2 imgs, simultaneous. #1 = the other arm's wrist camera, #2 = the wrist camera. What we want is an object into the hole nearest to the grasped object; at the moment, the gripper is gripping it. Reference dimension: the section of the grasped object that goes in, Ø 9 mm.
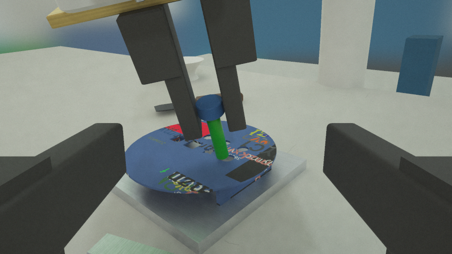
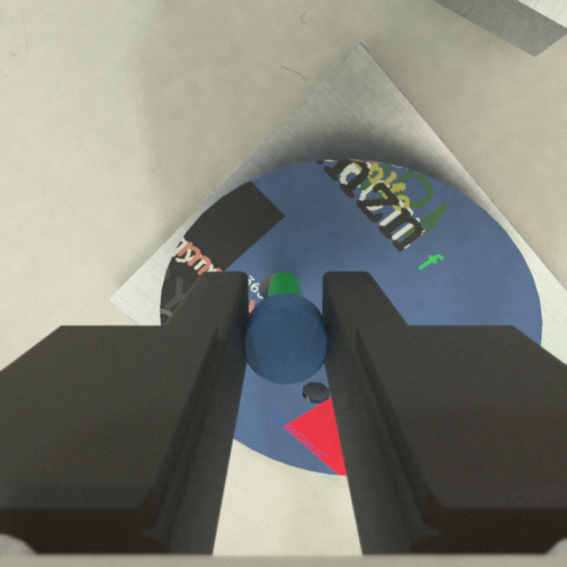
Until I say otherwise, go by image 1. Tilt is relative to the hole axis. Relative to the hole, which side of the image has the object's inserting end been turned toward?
Right
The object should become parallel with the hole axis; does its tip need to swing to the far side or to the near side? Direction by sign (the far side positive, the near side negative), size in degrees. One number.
-15
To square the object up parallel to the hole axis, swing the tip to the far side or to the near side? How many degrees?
Near side, 15 deg
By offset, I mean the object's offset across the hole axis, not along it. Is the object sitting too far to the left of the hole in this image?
Yes
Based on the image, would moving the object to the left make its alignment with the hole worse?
Yes
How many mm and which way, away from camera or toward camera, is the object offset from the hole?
3.6 mm toward the camera.
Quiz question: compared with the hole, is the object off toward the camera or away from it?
Toward it
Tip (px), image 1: (222, 155)
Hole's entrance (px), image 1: (227, 157)
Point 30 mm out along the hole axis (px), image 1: (225, 118)
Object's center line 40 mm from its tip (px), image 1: (210, 108)
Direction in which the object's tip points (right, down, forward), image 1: [0.18, 0.77, 0.61]
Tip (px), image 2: (285, 286)
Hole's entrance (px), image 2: (276, 289)
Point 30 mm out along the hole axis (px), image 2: (256, 349)
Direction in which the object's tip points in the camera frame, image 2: [0.00, -0.25, 0.97]
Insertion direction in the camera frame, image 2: [0.15, -0.48, 0.86]
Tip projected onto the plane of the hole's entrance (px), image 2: (287, 279)
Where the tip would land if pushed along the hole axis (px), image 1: (222, 160)
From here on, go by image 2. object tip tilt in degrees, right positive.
-4
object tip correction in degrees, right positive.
4
